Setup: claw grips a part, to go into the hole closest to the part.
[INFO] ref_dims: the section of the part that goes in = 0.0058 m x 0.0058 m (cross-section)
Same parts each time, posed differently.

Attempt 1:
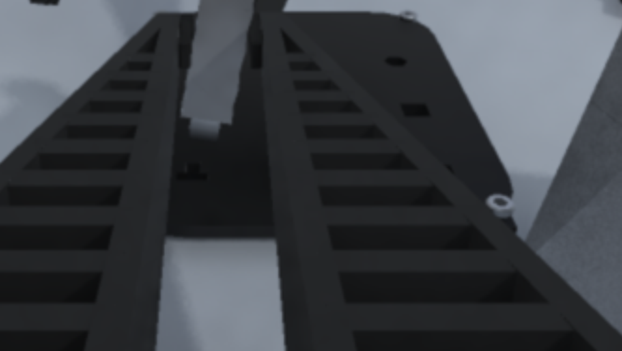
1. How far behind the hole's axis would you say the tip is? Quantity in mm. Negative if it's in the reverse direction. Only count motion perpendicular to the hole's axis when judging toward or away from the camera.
-4

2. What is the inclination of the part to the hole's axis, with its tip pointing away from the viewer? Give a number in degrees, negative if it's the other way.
0.5

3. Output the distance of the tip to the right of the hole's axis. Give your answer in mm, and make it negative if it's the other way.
2

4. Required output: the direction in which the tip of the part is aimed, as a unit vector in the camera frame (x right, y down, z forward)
[-0.16, 0.89, 0.43]

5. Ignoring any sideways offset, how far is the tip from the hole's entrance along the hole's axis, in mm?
12 mm

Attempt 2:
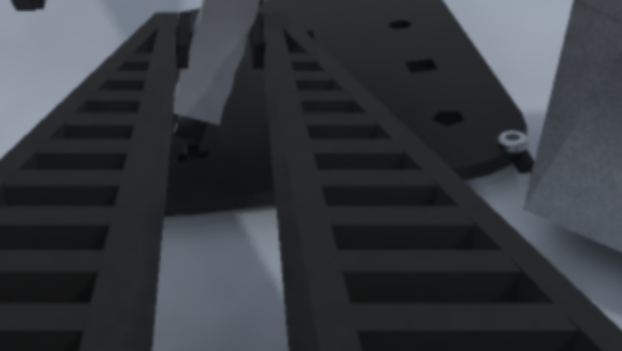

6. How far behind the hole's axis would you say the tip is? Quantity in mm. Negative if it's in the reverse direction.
-2

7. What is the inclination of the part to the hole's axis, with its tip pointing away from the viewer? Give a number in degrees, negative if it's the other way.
3.7

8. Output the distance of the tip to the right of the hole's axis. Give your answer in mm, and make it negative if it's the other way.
0

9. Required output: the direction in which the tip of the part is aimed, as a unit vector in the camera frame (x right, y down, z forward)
[-0.29, 0.88, 0.37]

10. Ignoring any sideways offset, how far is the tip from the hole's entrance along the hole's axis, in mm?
5 mm
